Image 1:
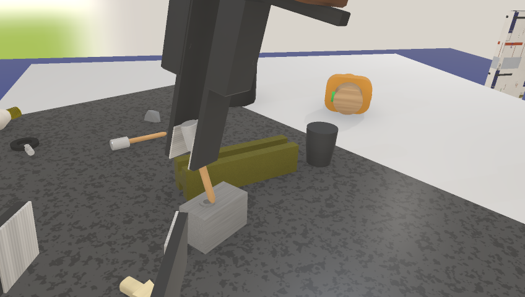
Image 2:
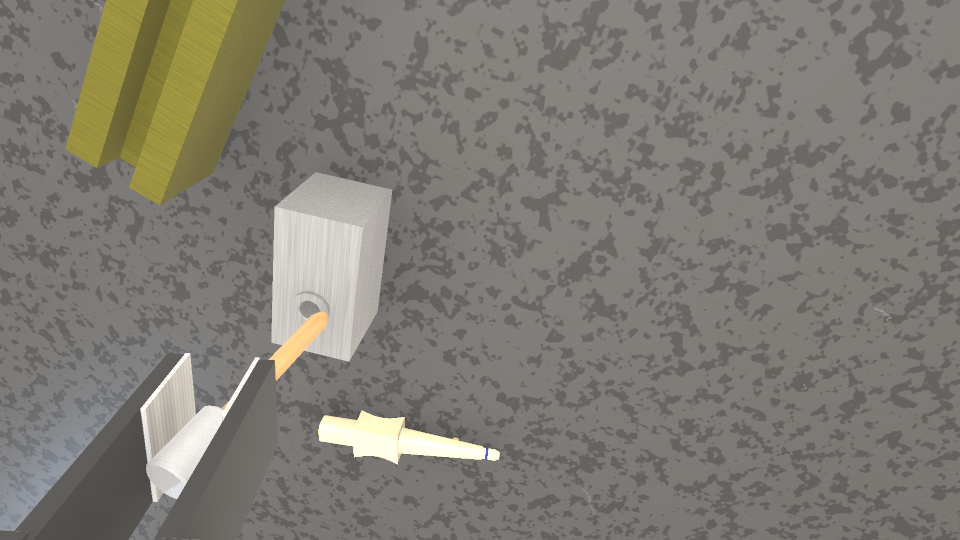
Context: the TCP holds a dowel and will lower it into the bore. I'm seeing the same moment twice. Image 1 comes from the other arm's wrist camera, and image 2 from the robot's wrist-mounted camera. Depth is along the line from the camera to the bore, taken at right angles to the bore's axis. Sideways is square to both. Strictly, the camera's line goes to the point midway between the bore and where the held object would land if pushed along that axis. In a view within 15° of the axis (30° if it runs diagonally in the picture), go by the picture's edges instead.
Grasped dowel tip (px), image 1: (212, 201)
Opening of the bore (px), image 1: (207, 201)
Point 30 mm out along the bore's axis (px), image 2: (256, 380)
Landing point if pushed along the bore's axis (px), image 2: (325, 313)
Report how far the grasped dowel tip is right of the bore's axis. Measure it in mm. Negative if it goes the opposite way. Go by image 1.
3
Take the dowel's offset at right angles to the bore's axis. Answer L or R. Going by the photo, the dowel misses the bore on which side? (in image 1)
R
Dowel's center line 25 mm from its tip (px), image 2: (264, 378)
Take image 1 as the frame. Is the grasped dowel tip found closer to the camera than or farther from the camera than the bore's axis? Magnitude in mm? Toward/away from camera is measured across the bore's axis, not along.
3 mm closer
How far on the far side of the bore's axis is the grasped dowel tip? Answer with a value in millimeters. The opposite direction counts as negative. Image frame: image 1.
-3
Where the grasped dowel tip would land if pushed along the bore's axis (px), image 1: (212, 203)
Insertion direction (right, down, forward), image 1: [-0.04, 0.89, 0.45]
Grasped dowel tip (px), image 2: (323, 315)
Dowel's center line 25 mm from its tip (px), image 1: (202, 168)
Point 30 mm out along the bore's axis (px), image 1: (206, 160)
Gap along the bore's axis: 1 mm
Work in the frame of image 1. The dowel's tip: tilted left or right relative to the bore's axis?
Right
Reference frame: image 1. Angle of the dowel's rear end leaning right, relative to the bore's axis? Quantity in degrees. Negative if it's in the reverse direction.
-13
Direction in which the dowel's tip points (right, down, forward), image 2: [0.35, -0.52, 0.78]
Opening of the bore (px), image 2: (309, 310)
